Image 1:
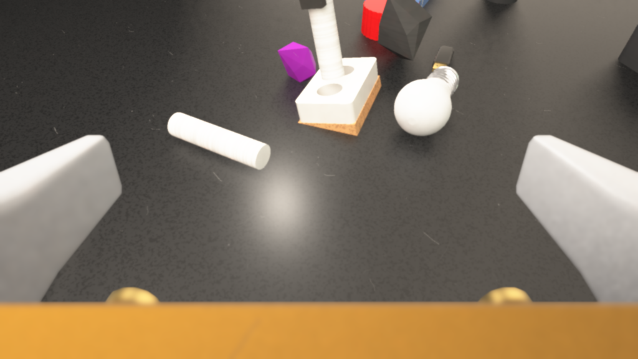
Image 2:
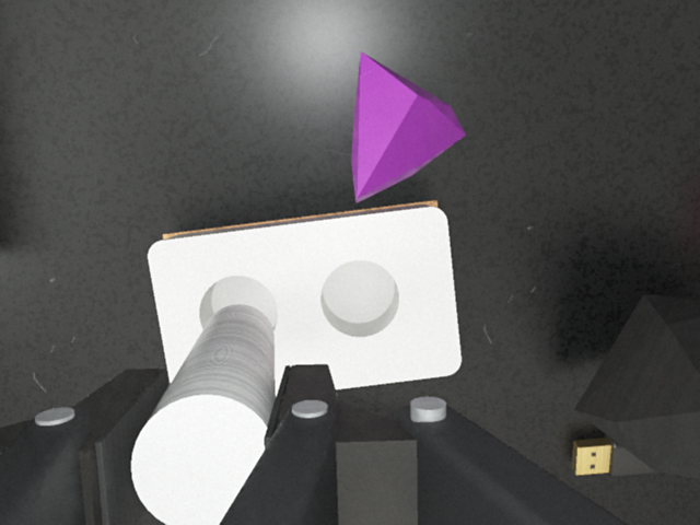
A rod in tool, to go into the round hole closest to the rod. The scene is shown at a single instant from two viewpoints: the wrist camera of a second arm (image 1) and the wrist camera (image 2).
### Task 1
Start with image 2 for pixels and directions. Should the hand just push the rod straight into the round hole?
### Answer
No. Swing the rod's back end 7° left and 4° toward the bottom of the picture, pivoting on its tip. Shift the rod 2 mm left and 4 mm toward the top of the picture. Then slide it straight in.
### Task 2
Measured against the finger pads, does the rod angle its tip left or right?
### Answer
Left
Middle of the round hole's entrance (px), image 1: (329, 89)
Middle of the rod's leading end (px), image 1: (333, 76)
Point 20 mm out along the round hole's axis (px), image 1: (325, 66)
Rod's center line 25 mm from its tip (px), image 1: (327, 45)
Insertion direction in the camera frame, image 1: [0.18, 0.76, 0.62]
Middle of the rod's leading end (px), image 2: (238, 339)
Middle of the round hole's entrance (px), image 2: (238, 314)
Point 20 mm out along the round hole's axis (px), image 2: (225, 332)
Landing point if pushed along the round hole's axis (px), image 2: (245, 328)
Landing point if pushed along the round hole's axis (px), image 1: (335, 88)
